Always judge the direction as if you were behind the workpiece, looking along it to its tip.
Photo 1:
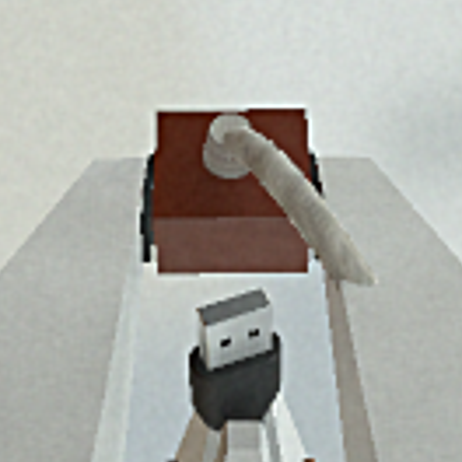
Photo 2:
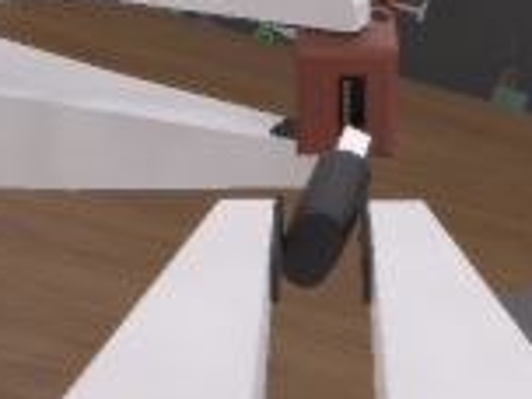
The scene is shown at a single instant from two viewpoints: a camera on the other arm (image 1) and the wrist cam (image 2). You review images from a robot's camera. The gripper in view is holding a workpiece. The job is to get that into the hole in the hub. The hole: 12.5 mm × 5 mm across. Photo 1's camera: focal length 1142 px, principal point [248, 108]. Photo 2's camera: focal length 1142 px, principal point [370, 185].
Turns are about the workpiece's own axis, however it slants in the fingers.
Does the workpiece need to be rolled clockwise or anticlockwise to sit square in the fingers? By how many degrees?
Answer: 21° anticlockwise

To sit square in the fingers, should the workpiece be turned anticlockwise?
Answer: yes
